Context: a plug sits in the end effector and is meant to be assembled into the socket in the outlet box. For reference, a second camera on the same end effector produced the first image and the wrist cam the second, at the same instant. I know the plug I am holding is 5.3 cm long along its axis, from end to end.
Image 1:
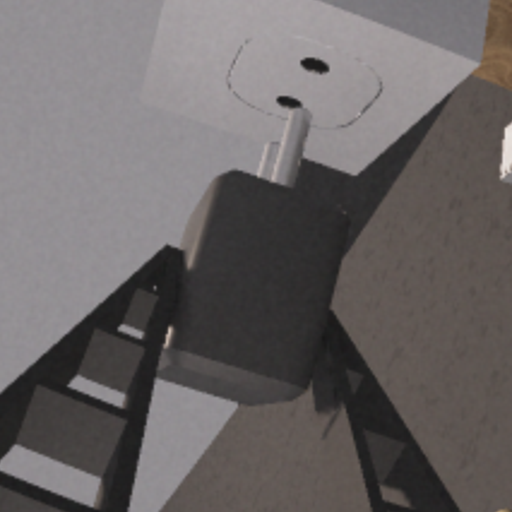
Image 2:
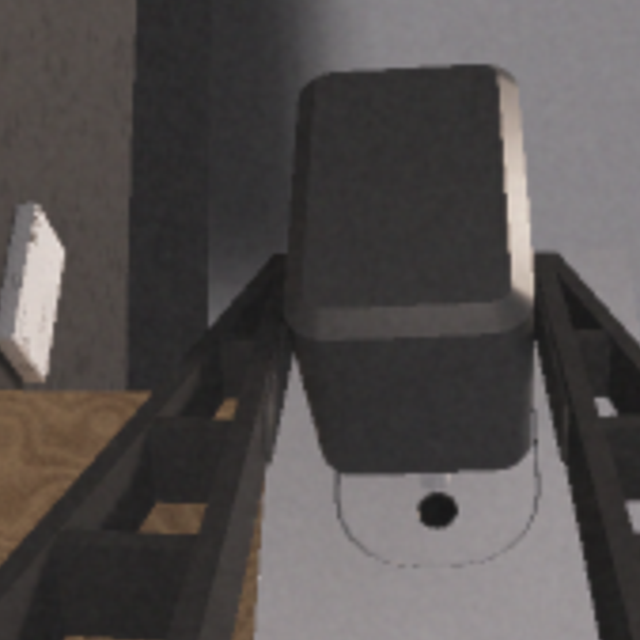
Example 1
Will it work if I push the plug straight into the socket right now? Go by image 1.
Yes. It's lined up and straight, so guide it straight in.
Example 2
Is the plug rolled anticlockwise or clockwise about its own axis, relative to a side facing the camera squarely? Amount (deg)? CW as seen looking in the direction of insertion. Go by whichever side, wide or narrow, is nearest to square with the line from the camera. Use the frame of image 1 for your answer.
Clockwise, 9°
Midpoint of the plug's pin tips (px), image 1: (288,129)
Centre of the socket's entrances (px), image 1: (301,85)
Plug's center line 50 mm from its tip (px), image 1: (219,373)
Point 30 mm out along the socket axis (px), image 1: (264,220)
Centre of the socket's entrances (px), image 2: (436,452)
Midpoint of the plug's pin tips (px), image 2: (434,418)
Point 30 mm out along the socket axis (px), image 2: (424,343)
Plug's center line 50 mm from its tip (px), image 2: (408,194)
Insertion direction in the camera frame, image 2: [0.11, 0.69, 0.71]
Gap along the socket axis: 10.4 mm
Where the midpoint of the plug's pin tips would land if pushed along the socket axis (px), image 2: (437,452)
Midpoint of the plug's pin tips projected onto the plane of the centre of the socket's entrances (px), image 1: (300,85)
